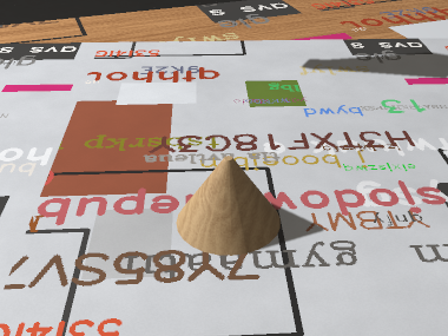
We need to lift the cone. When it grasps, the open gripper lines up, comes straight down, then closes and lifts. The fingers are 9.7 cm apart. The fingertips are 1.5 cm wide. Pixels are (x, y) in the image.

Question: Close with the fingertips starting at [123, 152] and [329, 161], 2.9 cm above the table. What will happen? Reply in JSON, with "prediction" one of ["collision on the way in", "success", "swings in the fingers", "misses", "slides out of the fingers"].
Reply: {"prediction": "slides out of the fingers"}
